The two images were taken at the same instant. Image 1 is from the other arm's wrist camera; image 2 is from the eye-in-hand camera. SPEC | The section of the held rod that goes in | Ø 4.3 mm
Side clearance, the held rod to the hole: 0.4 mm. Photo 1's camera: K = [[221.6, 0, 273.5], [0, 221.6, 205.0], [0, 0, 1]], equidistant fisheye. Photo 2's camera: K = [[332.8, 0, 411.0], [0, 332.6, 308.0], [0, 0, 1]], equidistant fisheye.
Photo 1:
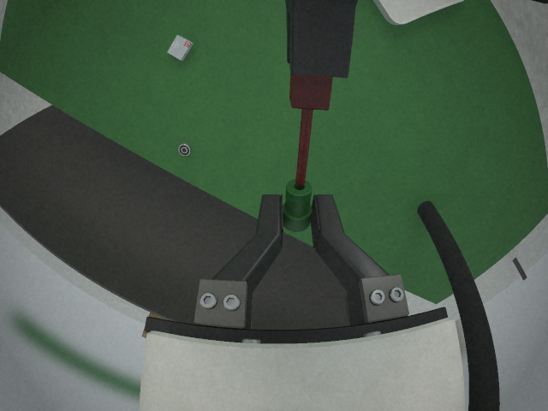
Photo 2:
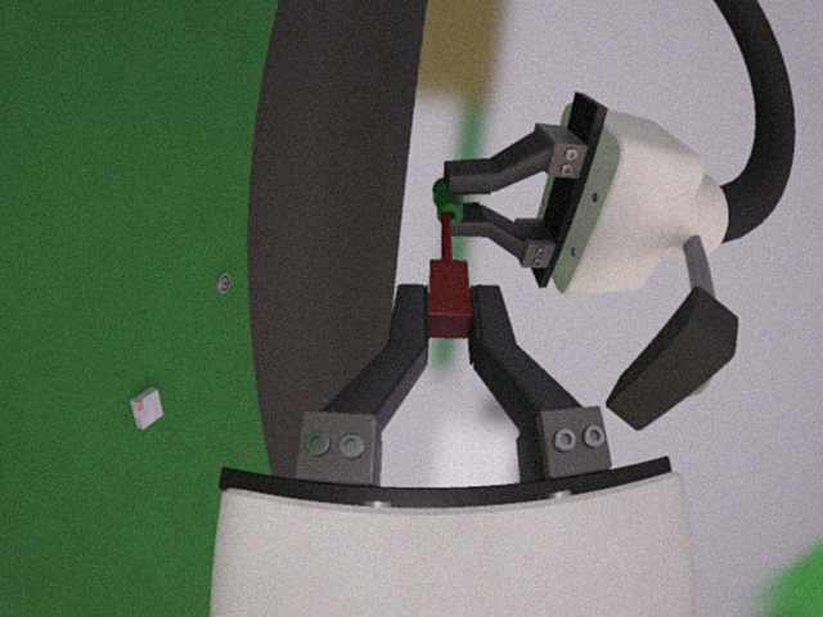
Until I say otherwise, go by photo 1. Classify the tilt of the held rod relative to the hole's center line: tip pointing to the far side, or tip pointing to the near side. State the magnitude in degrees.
Near side, 2°

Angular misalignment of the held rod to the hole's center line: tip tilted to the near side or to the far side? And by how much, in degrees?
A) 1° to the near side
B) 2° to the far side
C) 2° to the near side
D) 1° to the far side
C

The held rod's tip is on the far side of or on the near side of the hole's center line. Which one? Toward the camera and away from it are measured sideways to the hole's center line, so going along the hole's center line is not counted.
Far side

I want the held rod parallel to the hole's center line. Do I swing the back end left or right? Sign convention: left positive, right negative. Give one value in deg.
1

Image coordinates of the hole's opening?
(299, 186)

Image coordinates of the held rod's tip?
(300, 183)

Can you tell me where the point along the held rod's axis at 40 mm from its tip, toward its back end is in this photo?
(308, 97)

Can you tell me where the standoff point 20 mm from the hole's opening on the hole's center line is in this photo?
(302, 147)

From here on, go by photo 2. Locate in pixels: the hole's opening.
(450, 215)

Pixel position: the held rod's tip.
(445, 214)

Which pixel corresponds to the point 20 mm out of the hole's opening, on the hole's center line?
(453, 244)

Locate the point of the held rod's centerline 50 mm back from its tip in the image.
(448, 298)

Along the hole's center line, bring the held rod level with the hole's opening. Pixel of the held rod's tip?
(445, 214)

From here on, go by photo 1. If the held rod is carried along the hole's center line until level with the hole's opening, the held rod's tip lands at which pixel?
(300, 183)

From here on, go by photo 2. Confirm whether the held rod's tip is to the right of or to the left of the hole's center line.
Left

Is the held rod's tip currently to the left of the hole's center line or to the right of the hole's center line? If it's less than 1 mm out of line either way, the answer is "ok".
Left
